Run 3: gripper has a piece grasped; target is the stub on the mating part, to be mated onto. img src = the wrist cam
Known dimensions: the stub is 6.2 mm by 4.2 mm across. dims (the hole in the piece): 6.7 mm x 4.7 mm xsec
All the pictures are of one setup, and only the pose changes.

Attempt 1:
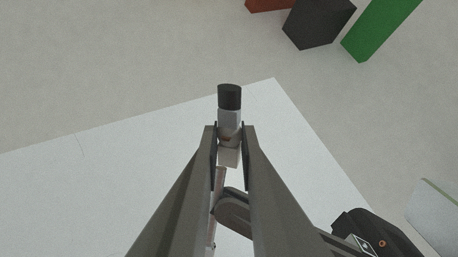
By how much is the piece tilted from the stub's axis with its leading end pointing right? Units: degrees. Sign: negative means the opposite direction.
7.7
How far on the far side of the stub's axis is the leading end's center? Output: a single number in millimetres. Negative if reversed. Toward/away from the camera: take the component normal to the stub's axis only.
0.3
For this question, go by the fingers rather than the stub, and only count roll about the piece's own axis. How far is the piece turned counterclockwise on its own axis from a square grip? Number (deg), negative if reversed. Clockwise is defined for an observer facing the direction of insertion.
-16.7
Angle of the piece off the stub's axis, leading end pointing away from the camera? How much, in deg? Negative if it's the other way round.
17.2

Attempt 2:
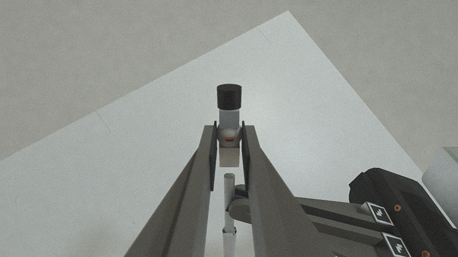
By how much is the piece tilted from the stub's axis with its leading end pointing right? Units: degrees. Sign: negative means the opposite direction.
0.0
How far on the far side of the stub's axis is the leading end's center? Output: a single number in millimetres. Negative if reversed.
0.0
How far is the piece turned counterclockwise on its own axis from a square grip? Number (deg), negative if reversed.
0.0
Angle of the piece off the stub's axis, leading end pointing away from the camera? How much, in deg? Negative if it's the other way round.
0.0

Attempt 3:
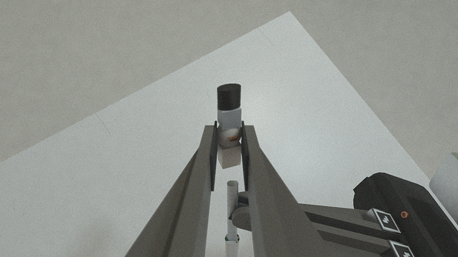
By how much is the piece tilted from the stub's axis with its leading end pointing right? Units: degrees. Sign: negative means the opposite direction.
0.0
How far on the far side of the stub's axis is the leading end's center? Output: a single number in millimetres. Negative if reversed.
5.6
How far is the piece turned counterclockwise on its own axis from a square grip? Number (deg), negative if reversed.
19.7
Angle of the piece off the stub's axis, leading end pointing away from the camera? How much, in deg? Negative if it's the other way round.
0.0

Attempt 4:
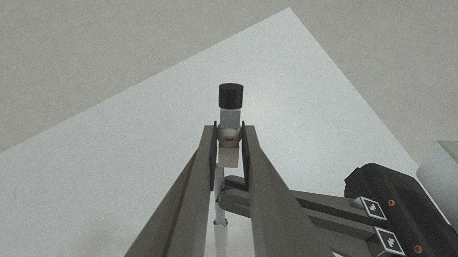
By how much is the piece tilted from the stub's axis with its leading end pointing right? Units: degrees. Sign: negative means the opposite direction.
-1.9
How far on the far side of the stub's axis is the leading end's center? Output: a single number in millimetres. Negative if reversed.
-3.7
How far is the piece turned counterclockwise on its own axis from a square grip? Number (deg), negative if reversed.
0.0
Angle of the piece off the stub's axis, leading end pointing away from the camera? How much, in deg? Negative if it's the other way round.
-1.5
